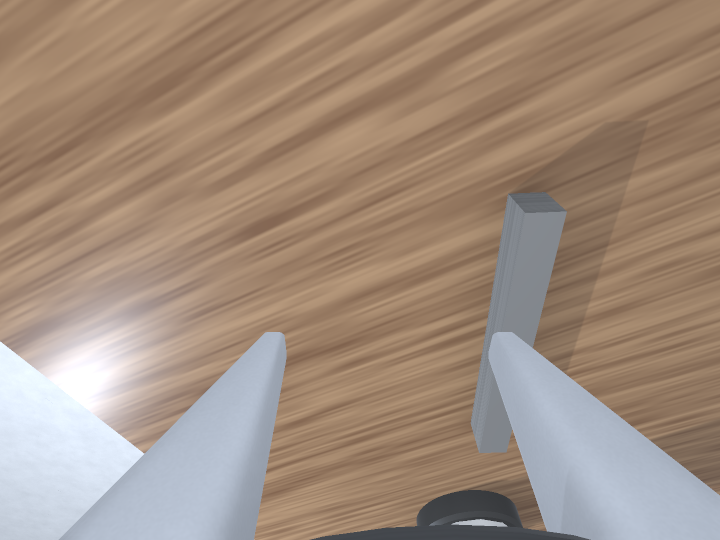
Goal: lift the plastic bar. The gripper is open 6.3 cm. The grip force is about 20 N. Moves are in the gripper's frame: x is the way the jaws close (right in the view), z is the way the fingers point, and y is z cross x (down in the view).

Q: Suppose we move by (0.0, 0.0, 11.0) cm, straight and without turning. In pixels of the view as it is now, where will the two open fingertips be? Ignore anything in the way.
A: (316, 205) and (432, 205)

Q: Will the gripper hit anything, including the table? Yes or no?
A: Yes
